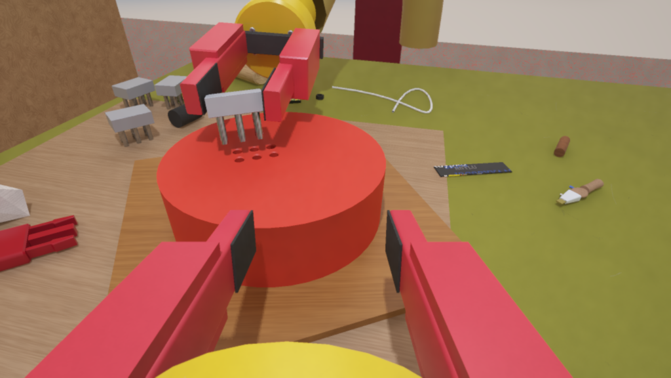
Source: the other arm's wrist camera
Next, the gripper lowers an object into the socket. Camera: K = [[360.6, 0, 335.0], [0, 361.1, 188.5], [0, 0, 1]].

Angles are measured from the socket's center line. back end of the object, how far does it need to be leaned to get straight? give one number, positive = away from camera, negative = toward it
-15°

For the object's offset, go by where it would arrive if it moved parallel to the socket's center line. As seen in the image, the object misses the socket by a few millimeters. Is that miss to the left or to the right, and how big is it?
To the left, 7.7 mm

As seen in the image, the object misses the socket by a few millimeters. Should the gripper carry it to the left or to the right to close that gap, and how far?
To the right, 7.7 mm

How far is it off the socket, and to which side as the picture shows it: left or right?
7.7 mm to the left

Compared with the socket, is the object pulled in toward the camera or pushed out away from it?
Pushed out

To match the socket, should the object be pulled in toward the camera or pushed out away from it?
Pulled in

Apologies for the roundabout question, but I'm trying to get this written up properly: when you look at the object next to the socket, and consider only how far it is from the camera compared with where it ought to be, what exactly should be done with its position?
Move it closer to the camera

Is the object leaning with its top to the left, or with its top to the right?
Top to the left

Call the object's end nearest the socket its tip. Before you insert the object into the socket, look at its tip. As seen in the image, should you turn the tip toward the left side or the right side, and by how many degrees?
The left side, 3 degrees
